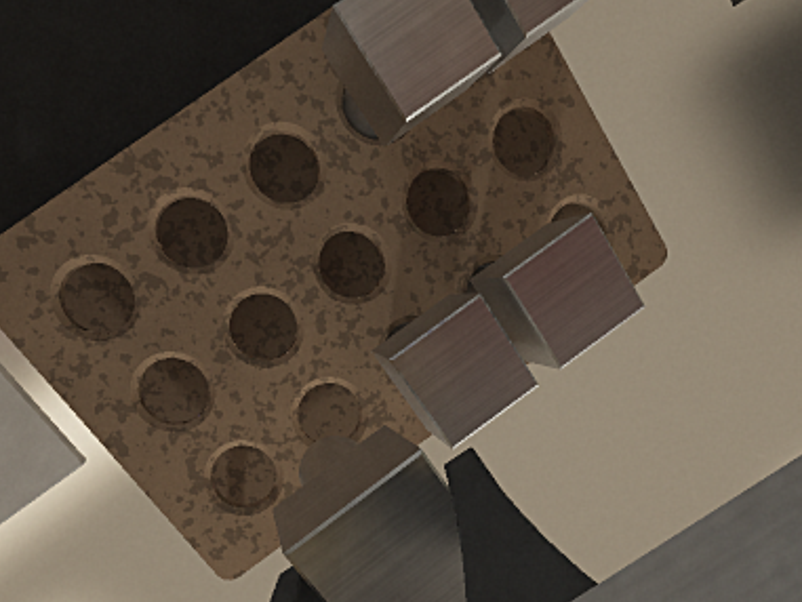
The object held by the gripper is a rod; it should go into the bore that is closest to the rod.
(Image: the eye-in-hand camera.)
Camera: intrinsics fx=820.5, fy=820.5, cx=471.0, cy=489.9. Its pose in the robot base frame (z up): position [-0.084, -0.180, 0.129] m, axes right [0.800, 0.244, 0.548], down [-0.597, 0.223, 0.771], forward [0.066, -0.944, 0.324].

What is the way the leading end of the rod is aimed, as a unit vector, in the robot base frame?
[-0.05, -1.00, 0.00]

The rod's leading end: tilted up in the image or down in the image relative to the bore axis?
Down

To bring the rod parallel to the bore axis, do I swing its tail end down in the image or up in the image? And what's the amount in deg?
2 degrees down

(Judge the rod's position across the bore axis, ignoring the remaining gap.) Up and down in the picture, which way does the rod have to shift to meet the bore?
Up

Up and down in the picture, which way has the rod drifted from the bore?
Down

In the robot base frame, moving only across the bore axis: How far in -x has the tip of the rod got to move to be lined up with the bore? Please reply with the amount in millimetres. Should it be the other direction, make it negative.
-6.0

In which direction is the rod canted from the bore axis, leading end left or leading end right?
Left

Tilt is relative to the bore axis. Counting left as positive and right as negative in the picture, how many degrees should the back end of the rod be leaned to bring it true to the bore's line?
2°

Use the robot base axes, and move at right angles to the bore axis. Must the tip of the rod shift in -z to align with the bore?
Yes

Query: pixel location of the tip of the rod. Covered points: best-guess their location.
[334, 470]

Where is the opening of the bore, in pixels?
[330, 415]

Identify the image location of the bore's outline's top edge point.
[328, 383]

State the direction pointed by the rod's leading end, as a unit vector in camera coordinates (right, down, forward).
[-0.28, -0.19, 0.94]

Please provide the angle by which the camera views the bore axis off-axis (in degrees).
9

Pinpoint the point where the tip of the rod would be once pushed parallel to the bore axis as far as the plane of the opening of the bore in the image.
[321, 440]
